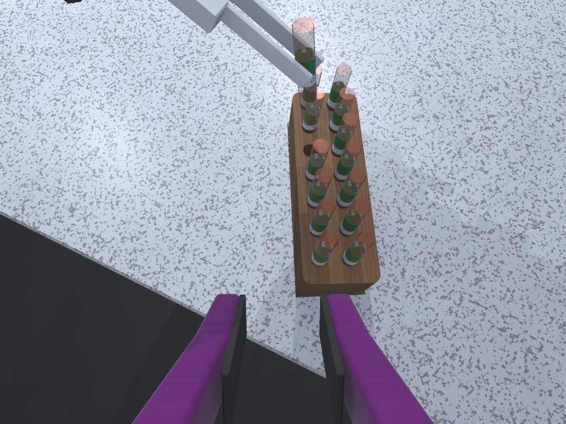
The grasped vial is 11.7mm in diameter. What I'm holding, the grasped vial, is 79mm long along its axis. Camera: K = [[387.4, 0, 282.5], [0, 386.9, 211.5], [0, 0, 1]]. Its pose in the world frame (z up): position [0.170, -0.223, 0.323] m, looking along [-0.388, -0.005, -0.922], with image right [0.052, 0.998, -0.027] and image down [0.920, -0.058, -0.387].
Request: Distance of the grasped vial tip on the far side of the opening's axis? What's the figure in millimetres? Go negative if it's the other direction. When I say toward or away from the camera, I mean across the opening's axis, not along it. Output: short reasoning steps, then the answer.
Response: Tip at (309, 120), opening at (310, 150)
Gap along the axis ≈ 45.2 mm
Pushed straight in, it lands at (302, 153)
Its miss has a component of 4.9 px nearer to the camera
Scale that way ≈ 1.04 px/mm
Offset = 4.9 / 1.04 = 4.7 mm
=> -4.7

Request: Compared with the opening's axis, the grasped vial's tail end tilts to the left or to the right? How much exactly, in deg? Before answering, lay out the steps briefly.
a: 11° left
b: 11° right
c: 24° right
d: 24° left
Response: Tip at (309, 120)
50 mm back along its center line: (305, 66)
If it were straight, that would be at (321, 68)
The difference has a component of 15.4 px to the left
At about 1.68 px/mm, that's 15.4 / 1.68 = 9.2 mm
Its tail end leans asin(9.2 / 50) = 11° that way, so its tip points to the right
=> a

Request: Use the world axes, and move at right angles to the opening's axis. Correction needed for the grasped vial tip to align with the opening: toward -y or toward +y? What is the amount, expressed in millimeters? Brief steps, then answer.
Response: Move to the right ≈ 6.4 mm, along [0.28, 0.96, -0.10]
Move further from the camera ≈ 4.7 mm, along [-0.96, 0.27, -0.03]
y: 6.4 × 0.96 + 4.7 × 0.27 = 7.4 mm
=> +y, 7.4 mm

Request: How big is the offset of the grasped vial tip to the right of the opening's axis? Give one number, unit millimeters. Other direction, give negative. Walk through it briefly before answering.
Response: Tip at (309, 120), opening at (310, 150)
Gap along the axis ≈ 45.2 mm
Pushed straight in, it lands at (302, 153)
Its miss has a component of 7.7 px to the left
Scale that way ≈ 1.22 px/mm
Offset = 7.7 / 1.22 = 6.3 mm
=> -6.3

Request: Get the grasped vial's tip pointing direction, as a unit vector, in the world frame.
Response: [0.04, 0.08, -1.00]

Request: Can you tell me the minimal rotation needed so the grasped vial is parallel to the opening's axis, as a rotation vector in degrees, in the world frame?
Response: [-10, 3, 0]
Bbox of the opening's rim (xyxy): [303, 144, 318, 157]
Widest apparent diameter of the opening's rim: 15 px
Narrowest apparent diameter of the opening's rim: 13 px
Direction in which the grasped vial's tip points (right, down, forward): [0.11, 0.42, 0.90]
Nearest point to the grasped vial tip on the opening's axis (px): (319, 116)
